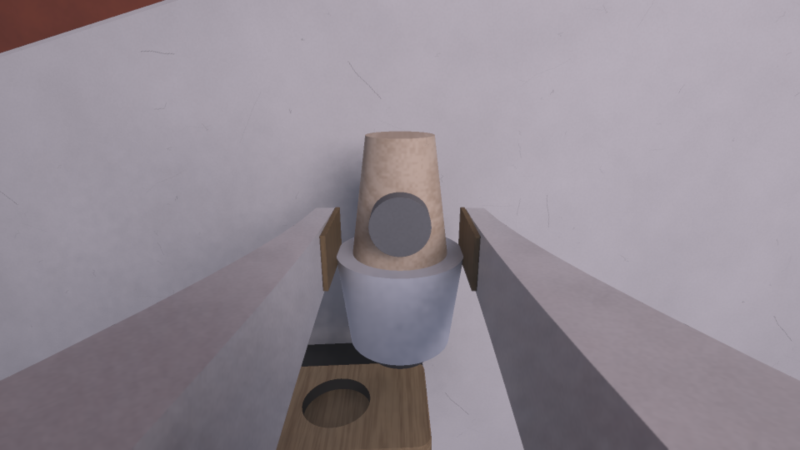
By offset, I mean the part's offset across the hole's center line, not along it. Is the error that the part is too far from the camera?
Yes
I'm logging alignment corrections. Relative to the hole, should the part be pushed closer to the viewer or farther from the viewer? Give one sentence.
It should be pushed closer to the viewer.
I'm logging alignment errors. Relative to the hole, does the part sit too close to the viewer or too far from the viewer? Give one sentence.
It sits too far from the viewer.
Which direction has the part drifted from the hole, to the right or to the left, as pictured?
It has drifted to the right.
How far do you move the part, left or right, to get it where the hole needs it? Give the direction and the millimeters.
25.4 mm left
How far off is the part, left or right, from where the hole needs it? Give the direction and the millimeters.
25.4 mm right
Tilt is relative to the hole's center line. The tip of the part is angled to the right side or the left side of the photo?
It is angled to the left side.
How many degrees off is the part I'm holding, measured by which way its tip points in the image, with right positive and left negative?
-2.2°
